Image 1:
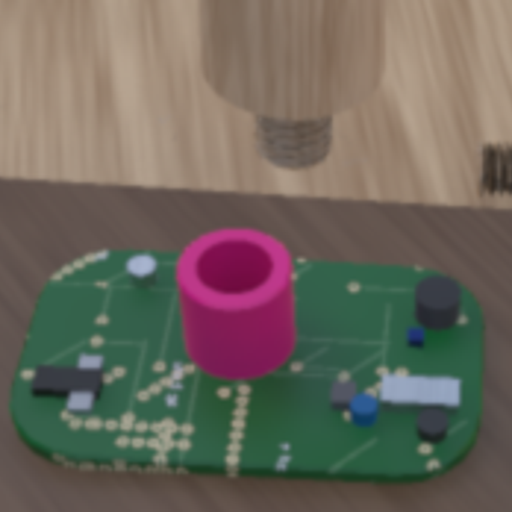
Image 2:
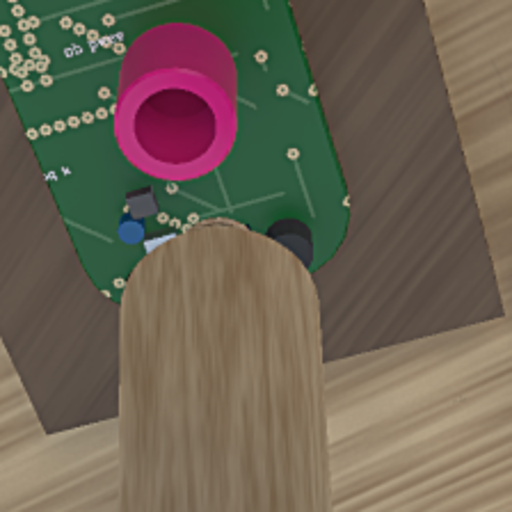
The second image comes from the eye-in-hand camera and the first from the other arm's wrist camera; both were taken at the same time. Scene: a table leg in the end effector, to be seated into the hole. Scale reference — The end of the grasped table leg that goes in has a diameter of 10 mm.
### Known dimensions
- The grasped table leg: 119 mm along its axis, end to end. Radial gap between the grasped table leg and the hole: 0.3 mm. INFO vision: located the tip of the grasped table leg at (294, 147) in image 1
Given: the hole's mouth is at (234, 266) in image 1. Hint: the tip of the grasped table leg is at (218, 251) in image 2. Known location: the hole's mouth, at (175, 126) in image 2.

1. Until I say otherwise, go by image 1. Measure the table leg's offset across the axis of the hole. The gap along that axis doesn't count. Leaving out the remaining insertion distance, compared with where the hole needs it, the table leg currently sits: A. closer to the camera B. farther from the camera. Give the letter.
B

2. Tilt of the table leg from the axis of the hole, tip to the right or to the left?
Left

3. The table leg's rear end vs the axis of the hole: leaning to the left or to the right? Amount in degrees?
Right, 2°

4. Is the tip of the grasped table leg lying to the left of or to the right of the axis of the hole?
Right

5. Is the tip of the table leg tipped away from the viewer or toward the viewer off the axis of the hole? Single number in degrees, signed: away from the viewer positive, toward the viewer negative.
-1
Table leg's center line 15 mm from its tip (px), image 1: (293, 53)
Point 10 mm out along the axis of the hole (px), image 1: (229, 213)
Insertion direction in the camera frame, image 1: [-0.09, 0.67, 0.74]
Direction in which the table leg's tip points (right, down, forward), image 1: [-0.11, 0.68, 0.72]
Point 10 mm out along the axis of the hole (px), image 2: (172, 162)
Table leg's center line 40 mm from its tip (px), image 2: (223, 454)
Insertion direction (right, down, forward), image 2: [0.00, -0.58, 0.81]
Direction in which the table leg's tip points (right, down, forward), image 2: [-0.02, -0.60, 0.80]
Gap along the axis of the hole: 20 mm
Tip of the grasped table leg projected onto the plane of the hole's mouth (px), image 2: (219, 176)
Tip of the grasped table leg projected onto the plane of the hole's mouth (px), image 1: (298, 253)
